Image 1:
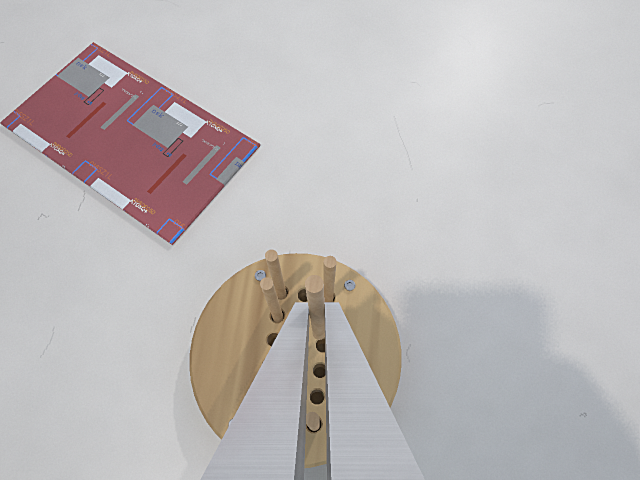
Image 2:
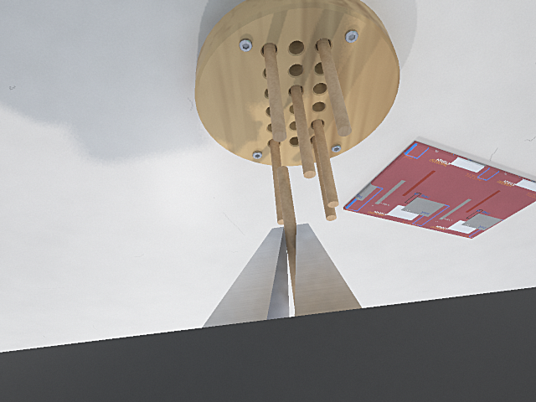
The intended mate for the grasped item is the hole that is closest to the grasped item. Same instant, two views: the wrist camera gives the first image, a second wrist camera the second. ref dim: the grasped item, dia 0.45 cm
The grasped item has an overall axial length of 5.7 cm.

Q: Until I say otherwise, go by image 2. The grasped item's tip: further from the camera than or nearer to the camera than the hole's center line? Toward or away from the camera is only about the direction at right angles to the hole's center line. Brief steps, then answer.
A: Tip at (282, 169), hole at (272, 111)
Gap along the axis ≈ 35.6 mm
Pushed straight in, it lands at (275, 107)
Its miss has a component of 4.2 px nearer to the camera
Scale that way ≈ 1.7 px/mm
Offset = 4.2 / 1.7 = 2.5 mm
Final answer: Nearer

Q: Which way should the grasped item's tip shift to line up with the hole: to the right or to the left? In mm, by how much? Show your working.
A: Tip at (282, 169), hole at (272, 111)
Gap along the axis ≈ 35.6 mm
Pushed straight in, it lands at (275, 107)
Its miss has a component of 3.0 px to the right
Scale that way ≈ 2.26 px/mm
Offset = 3.0 / 2.26 = 1.3 mm
Final answer: Left, 1.3 mm

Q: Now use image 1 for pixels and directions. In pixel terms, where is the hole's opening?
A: (322, 345)

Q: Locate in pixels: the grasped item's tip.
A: (319, 333)

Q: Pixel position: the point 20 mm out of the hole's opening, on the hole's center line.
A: (323, 335)

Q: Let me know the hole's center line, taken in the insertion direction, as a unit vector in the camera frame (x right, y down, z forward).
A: [0.00, 0.39, 0.92]

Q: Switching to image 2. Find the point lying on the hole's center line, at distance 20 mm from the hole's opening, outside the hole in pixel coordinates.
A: (276, 144)

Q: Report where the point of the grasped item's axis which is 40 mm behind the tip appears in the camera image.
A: (295, 262)

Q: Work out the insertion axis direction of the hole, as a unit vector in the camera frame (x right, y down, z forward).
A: [-0.07, -0.82, 0.57]

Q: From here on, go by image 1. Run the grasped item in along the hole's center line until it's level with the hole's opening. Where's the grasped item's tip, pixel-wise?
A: (319, 351)
